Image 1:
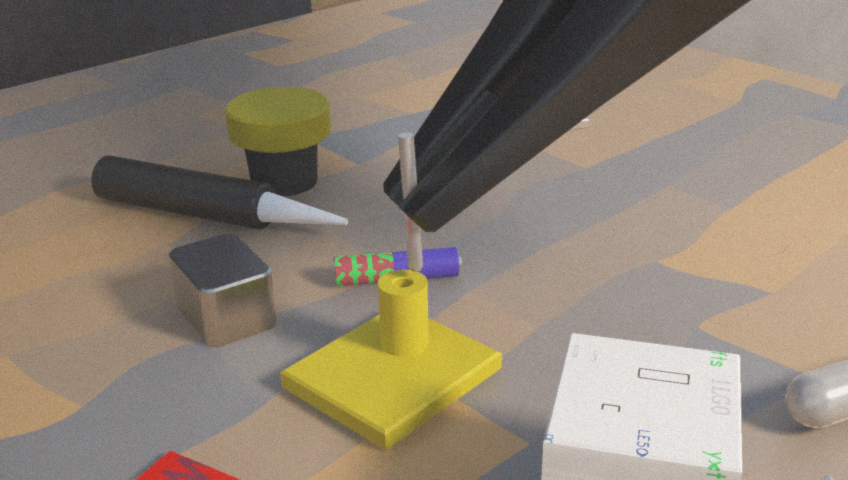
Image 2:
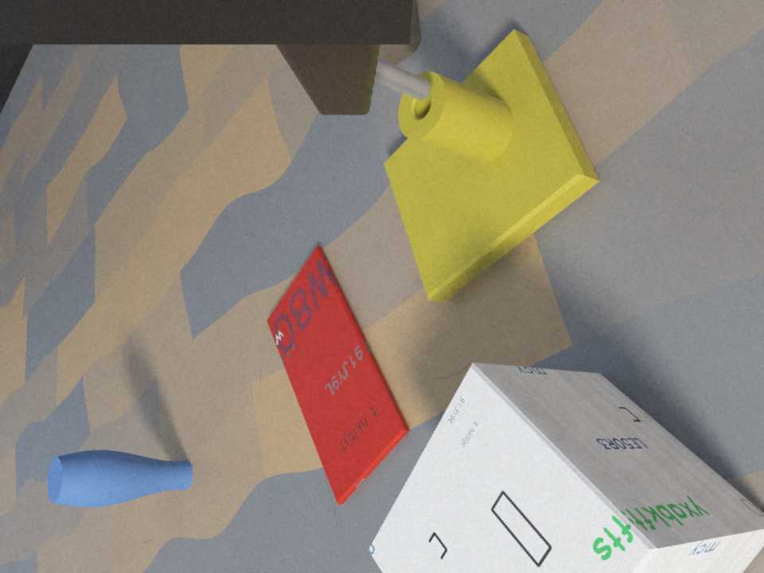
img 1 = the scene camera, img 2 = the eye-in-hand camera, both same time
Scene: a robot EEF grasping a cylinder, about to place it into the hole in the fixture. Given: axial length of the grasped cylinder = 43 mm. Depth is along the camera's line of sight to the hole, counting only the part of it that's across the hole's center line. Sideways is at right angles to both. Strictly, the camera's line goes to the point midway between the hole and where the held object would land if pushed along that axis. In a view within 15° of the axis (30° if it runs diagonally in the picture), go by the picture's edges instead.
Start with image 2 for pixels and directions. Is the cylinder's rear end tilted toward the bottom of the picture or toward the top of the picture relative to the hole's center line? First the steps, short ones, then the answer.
Tip at (428,92)
10 mm back along its center line: (391,76)
If it were straight, that would be at (392,78)
The difference has a component of 2.1 px toward the top of the picture
At about 5.14 px/mm, that's 2.1 / 5.14 = 0.4 mm
Its rear end leans asin(0.4 / 10) = 2° that way, so its tip points toward the bottom of the picture
Answer: up

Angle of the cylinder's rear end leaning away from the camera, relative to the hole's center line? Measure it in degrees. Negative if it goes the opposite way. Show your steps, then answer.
If it were straight, the cylinder would be seen about 51° from end-on
It's seen about 54° from end-on
Its rear end leans 54 - 51 = 3° further from the camera, so its tip points nearer to the camera
Answer: +3

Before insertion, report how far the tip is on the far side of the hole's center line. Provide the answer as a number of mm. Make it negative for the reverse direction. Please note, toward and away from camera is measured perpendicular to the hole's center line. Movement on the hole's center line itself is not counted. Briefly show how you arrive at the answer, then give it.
Image 2: tip at (428,92), hole at (420,105)
Image 1: tip at (416,271), hole at (402,282)
Let g be the gap along the axis, d the offset away from image 2's camera, and s the offset downward in image 2
s ≈ -3.0 mm
In image 2 it looks -0.5 mm out along the axis: 0.78 g + 0.63 d + 0.01 s = -0.5
In image 1 it looks 4.1 mm across the axis (right is positive): -0.98 d - 0.18 s = 4.1
Solving: g = 2.3 mm, d = -3.6 mm
Answer: -3.6
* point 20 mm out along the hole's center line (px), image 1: (400,222)
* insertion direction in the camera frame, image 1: [0.01, 0.88, 0.47]
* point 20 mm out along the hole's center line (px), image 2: (347,77)
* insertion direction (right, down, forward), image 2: [0.76, 0.12, 0.63]
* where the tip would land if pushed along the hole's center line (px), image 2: (436,96)
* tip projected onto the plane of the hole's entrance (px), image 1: (416,277)

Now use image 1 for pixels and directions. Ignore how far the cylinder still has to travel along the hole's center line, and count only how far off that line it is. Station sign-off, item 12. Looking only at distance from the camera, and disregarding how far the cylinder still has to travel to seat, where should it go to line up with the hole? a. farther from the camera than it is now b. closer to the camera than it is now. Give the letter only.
b

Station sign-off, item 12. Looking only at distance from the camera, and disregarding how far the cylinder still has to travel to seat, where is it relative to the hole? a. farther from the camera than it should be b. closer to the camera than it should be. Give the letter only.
a
